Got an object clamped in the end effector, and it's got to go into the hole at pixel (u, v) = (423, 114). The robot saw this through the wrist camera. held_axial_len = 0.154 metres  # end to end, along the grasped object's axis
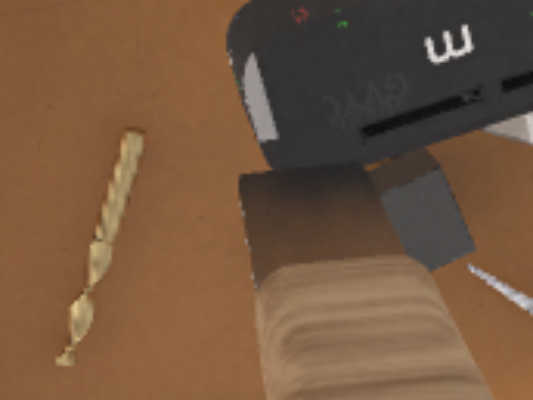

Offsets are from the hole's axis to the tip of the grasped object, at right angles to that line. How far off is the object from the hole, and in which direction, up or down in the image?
3.4 mm down

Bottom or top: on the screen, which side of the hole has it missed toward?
bottom

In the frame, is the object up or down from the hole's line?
It's down from the line in the frame.

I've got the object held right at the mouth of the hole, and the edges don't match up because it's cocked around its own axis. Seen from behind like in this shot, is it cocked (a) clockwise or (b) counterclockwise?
a

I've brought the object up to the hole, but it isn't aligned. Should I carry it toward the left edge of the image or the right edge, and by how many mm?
The right edge, 24.5 mm

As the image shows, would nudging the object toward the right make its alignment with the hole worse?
No

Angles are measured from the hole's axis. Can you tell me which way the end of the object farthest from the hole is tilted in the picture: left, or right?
Left

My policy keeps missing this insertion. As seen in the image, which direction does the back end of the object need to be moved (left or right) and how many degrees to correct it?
Right, 2 degrees
